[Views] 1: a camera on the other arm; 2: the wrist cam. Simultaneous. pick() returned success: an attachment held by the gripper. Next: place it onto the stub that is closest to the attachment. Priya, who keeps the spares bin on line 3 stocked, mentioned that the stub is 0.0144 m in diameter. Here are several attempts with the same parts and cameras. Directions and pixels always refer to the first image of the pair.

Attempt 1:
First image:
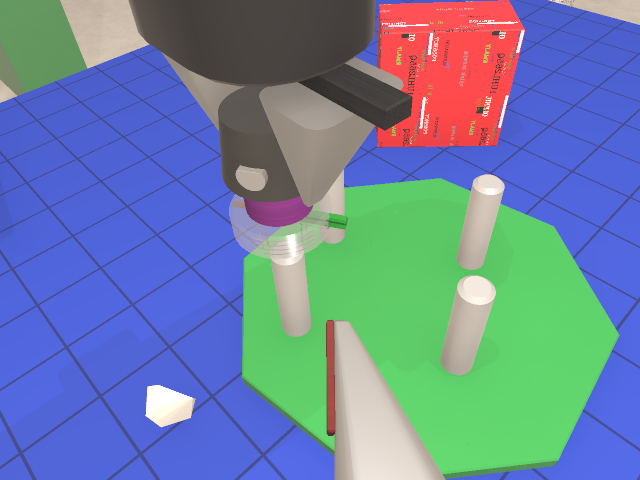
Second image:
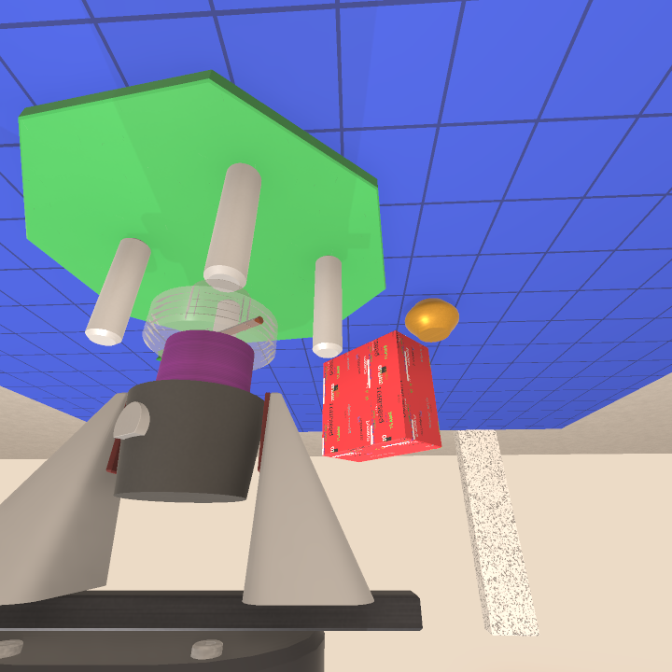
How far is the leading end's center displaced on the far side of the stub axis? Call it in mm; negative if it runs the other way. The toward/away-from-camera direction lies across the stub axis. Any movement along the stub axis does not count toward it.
0
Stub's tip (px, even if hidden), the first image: (286, 249)
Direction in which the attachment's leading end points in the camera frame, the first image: [0.05, 0.69, 0.72]

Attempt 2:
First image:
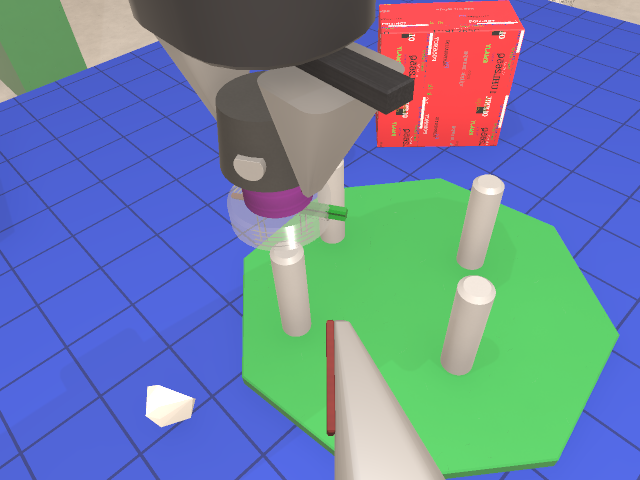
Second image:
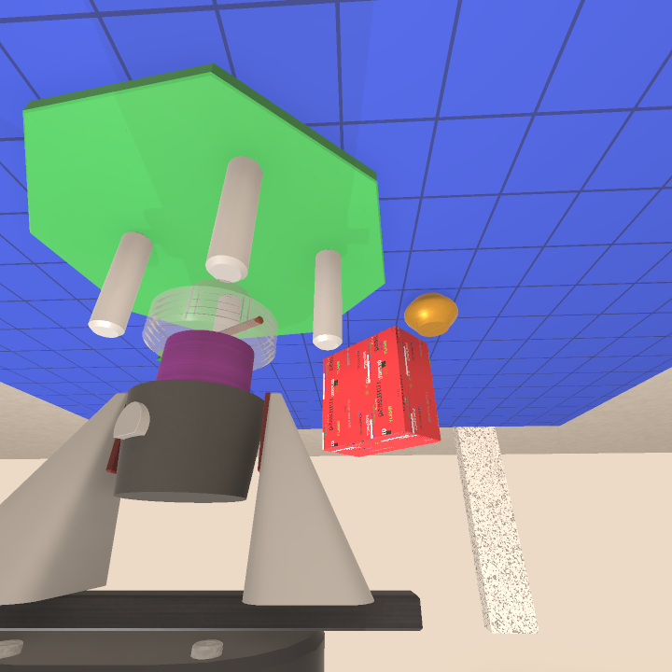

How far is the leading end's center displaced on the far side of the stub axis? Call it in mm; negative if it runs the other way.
0
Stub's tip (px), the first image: (286, 249)
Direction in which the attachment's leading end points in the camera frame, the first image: [0.05, 0.69, 0.72]
